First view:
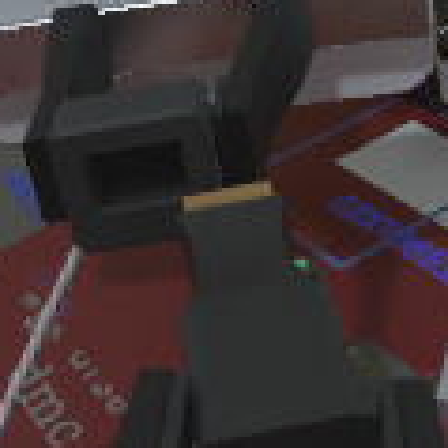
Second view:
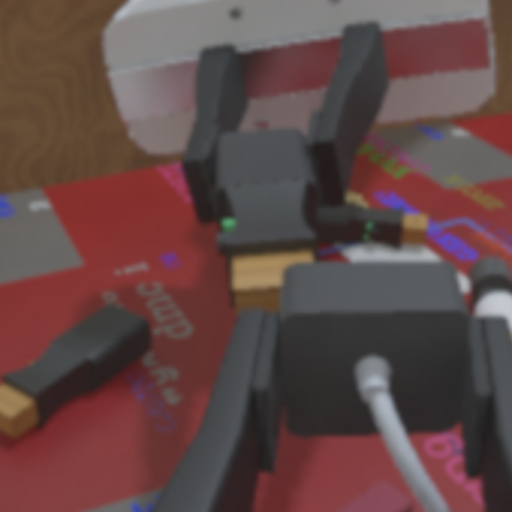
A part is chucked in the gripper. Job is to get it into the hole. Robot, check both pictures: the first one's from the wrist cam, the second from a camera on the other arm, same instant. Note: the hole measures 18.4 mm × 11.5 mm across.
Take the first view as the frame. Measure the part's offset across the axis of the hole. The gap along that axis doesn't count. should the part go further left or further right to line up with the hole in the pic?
further left
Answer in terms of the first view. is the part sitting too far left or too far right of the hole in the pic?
too far right
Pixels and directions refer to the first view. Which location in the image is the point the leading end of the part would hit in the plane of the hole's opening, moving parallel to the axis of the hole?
(228,184)
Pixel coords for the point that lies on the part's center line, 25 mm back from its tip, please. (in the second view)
(270,242)
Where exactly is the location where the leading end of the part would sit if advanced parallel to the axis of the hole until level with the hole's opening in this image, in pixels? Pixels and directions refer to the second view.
(275,336)
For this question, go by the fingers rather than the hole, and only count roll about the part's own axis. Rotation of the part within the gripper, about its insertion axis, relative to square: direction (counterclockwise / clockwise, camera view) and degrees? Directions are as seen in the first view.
counterclockwise, 9°
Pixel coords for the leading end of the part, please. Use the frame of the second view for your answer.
(276,305)
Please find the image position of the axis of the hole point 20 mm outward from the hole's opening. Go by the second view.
(361,256)
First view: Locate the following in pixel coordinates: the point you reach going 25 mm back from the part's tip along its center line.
(246,282)
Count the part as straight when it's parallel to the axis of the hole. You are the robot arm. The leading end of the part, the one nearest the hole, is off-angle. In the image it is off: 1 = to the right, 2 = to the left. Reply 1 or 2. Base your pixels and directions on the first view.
2
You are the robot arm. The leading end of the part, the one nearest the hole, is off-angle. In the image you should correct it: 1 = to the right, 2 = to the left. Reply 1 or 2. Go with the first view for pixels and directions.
1
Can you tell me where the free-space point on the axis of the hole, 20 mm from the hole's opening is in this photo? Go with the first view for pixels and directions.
(131,228)
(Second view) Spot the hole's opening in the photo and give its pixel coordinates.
(366,314)
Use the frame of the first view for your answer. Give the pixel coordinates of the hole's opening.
(137,178)
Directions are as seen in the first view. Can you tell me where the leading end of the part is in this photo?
(229,209)
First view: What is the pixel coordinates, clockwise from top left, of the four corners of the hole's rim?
(85,159), (178,143), (189,196), (98,211)
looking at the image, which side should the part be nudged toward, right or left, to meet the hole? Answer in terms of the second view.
right
